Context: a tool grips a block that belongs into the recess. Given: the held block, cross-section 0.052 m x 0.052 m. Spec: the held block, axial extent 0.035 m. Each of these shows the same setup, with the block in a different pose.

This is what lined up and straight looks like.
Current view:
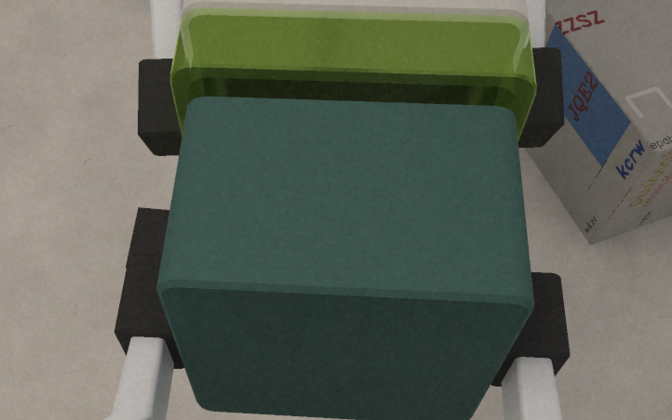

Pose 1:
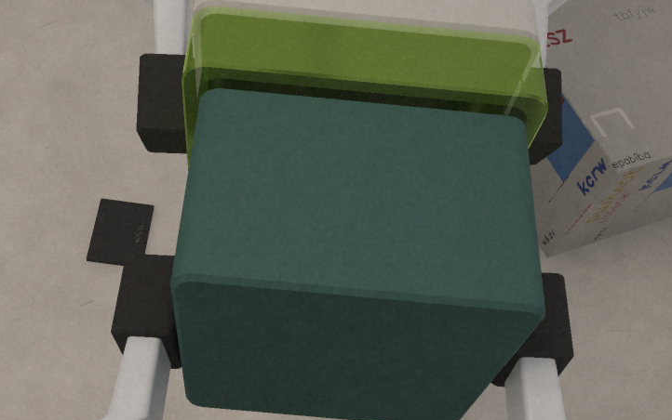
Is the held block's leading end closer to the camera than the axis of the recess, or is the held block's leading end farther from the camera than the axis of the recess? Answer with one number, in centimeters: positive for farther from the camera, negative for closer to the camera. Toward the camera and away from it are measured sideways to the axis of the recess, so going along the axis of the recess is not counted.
-0.02
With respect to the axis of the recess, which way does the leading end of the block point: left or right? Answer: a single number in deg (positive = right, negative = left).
0
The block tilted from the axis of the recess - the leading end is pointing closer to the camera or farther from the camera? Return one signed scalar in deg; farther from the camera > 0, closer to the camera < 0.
0
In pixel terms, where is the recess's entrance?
(344, 190)
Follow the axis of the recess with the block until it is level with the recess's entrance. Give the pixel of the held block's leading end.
(344, 190)
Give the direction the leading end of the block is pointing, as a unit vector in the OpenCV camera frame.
[0.07, -0.87, 0.48]

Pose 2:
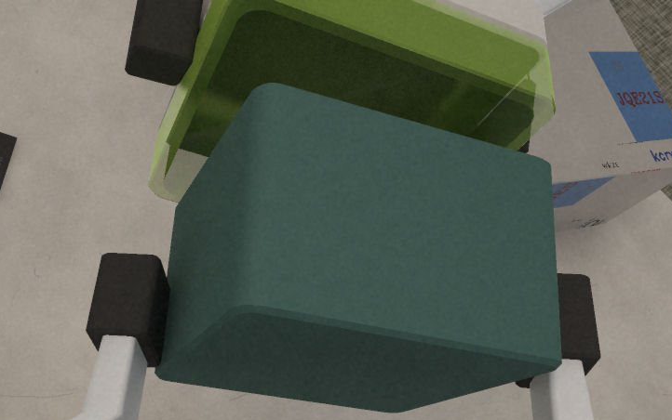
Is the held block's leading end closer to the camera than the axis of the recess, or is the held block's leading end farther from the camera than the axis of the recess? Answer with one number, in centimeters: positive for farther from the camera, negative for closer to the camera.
+0.10
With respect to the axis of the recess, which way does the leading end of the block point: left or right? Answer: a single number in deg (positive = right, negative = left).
0
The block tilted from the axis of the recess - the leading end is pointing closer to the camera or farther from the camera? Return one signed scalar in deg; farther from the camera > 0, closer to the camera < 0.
-9
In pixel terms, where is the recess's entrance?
(332, 155)
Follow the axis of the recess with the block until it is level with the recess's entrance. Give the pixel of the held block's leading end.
(346, 159)
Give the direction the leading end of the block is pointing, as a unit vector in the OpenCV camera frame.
[0.07, -0.94, 0.34]

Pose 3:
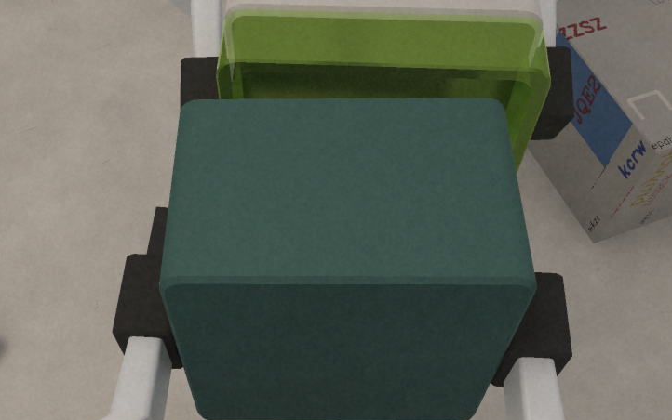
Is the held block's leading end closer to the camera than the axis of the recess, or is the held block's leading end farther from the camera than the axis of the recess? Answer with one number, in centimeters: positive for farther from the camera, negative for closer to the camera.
-0.80
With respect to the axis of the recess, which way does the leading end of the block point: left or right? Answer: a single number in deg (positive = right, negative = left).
-3
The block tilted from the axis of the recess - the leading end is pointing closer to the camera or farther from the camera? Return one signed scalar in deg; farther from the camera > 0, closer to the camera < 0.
+2
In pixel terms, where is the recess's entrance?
(370, 170)
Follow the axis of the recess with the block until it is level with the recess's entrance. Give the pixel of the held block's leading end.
(338, 145)
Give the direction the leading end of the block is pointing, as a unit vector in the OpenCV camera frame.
[0.02, -0.85, 0.53]

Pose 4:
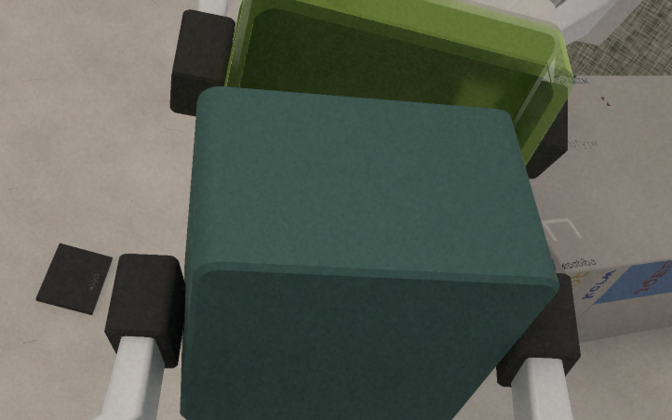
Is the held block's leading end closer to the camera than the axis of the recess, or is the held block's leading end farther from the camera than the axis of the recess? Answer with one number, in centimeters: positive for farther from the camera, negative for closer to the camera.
+0.21
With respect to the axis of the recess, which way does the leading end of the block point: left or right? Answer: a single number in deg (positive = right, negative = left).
-8
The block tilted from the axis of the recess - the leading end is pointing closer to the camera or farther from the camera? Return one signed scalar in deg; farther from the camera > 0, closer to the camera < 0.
-8
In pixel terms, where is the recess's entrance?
(364, 161)
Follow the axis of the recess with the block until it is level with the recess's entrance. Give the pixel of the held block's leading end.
(333, 168)
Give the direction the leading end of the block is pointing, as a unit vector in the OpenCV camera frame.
[-0.04, -0.83, 0.55]

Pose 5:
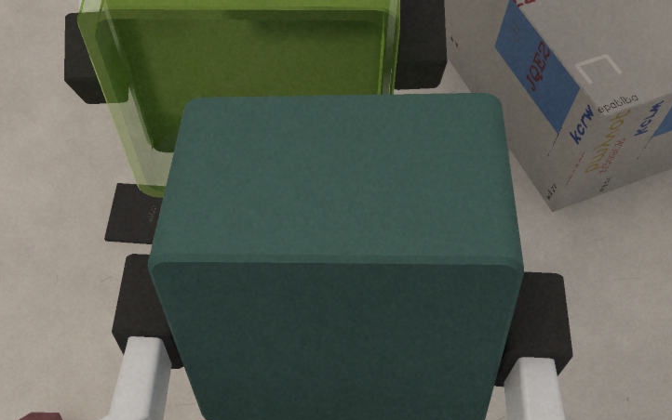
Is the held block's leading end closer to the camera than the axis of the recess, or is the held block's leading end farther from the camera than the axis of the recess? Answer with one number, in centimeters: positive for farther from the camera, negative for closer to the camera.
-0.42
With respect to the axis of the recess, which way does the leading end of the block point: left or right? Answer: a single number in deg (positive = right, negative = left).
+1
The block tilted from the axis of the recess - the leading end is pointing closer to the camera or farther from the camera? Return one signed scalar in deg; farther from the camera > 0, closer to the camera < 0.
+8
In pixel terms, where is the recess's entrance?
(248, 119)
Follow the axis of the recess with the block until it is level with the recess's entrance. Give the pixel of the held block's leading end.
(346, 113)
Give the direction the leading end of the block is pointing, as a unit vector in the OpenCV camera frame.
[0.08, -0.80, 0.60]

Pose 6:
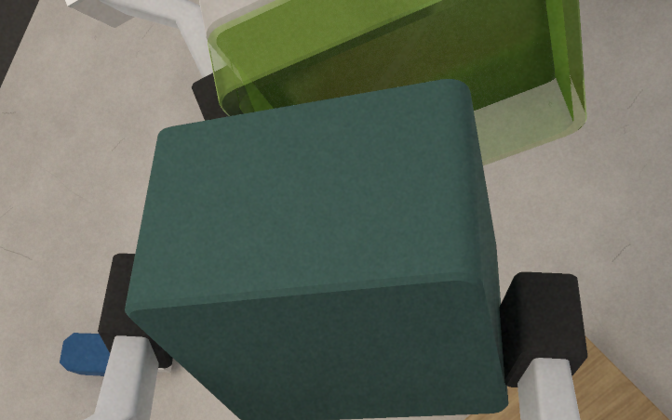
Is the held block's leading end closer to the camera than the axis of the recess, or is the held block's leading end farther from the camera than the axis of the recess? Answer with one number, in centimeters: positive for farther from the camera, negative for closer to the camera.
+0.19
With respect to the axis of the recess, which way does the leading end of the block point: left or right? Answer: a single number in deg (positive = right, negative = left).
+13
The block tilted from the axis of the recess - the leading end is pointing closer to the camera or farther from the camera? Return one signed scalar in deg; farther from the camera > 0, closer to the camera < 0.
+11
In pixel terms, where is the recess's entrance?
(422, 115)
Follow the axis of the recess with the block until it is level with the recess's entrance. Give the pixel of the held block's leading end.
(329, 149)
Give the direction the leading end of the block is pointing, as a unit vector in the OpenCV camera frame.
[0.07, -0.87, 0.48]

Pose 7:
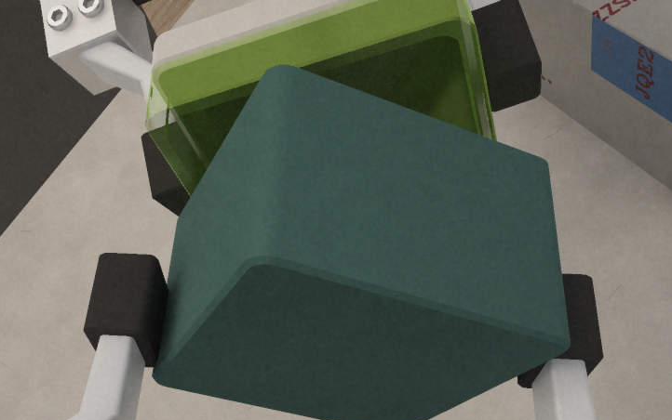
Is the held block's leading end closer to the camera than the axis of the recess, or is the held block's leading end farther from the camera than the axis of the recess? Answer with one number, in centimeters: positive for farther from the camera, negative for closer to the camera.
-0.24
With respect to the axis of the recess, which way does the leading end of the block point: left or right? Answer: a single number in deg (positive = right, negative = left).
+7
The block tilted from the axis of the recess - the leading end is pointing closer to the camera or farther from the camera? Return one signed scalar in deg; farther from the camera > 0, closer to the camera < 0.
-8
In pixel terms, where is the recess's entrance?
(344, 183)
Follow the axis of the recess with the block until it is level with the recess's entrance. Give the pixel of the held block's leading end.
(345, 174)
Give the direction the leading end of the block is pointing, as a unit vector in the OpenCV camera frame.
[0.07, -0.87, 0.48]
